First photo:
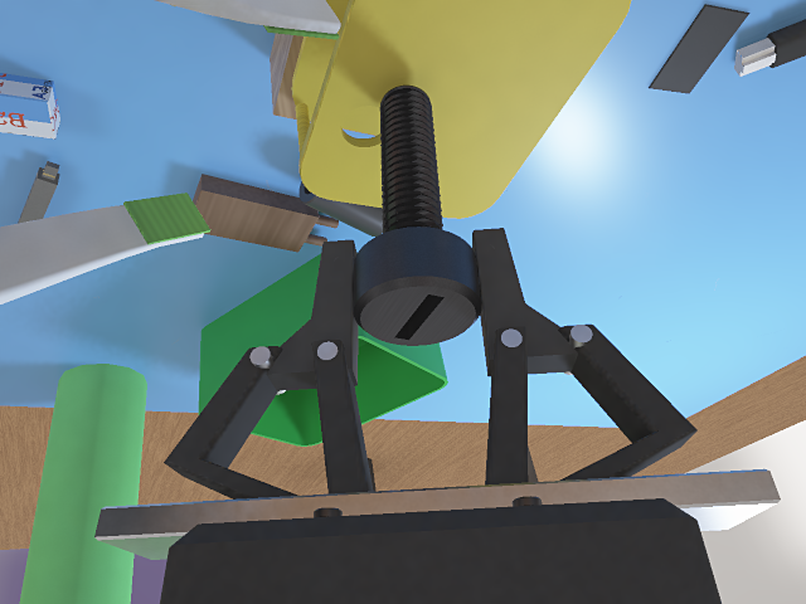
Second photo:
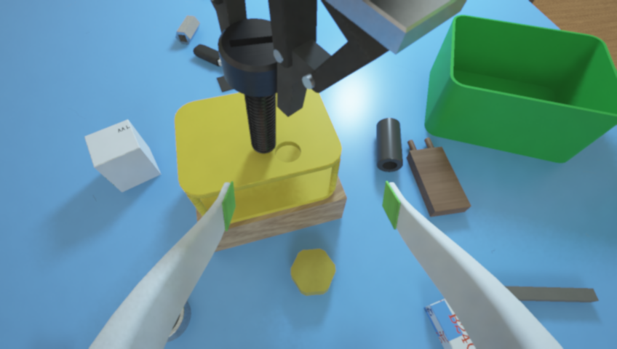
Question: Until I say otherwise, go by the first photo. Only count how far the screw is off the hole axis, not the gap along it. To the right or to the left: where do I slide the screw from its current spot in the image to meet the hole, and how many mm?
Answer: To the left, 13 mm

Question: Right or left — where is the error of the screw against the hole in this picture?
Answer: Right

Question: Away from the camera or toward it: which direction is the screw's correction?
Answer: Away from the camera.

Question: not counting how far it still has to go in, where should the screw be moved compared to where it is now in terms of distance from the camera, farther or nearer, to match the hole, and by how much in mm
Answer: farther, 8 mm

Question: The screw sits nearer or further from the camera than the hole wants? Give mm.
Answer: Nearer, 8 mm.

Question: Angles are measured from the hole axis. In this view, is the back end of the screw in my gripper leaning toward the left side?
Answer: Yes

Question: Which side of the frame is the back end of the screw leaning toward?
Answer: Left

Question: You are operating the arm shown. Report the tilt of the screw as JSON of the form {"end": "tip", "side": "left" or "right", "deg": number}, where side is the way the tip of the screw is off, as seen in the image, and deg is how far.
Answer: {"end": "tip", "side": "right", "deg": 7}
